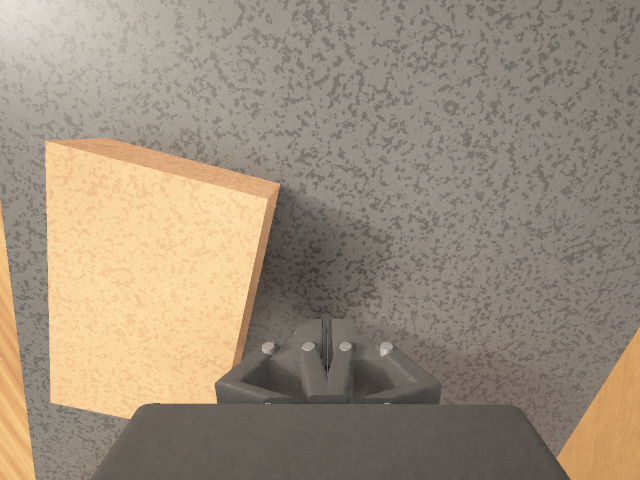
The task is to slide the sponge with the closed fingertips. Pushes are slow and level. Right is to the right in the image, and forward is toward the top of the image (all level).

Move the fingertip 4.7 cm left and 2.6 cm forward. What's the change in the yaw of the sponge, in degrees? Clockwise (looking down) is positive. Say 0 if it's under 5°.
-16
